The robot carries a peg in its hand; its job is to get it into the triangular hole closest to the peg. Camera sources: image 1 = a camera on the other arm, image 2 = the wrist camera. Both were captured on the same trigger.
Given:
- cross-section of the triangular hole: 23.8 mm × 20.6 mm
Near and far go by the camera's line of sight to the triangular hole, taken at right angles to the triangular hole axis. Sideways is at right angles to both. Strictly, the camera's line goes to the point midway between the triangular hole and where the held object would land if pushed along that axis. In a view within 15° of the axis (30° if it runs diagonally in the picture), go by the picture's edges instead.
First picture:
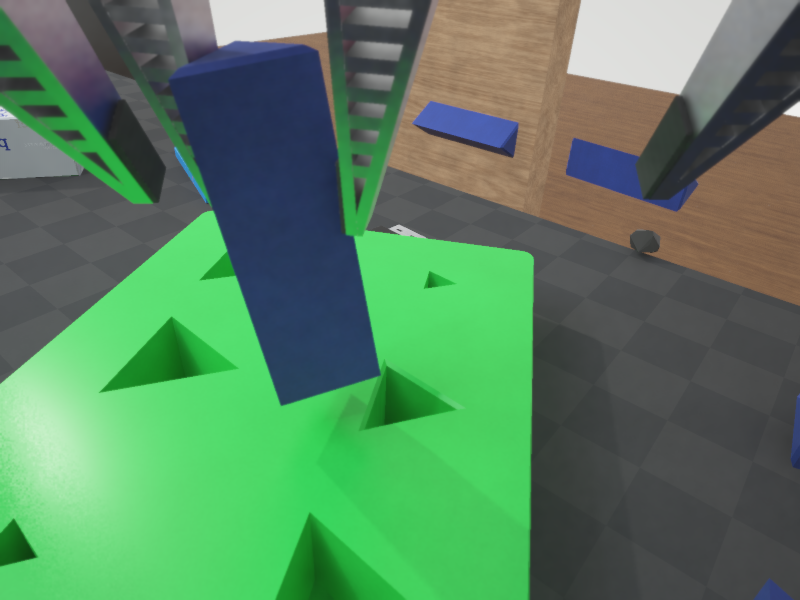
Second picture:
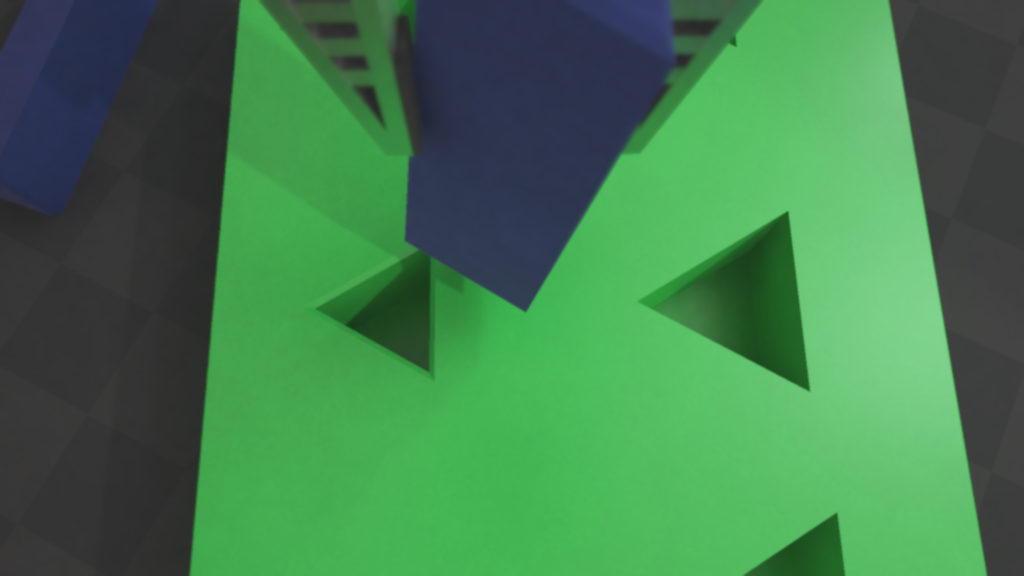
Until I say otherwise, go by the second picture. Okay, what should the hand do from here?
Swing the peg's rear end 9° left, pivoting on its leading end. Move the peg 18.6 mm left and 1.2 mm toward the camera. Then slide it straight in.
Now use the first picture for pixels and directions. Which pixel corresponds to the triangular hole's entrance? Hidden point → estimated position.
(403, 397)
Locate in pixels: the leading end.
(326, 375)
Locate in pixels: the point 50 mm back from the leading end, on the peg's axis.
(272, 173)
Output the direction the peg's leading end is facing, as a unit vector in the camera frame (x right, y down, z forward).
[0.12, 0.81, 0.57]
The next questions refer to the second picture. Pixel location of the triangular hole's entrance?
(390, 305)
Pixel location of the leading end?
(484, 247)
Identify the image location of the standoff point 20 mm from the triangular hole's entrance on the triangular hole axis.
(369, 274)
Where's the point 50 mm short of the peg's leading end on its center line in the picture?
(540, 76)
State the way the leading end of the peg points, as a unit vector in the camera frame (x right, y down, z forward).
[-0.15, 0.31, 0.94]
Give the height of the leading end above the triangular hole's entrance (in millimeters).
9.8 mm
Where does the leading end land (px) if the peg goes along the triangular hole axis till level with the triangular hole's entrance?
(486, 264)
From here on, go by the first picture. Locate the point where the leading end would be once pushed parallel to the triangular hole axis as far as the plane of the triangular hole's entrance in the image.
(328, 405)
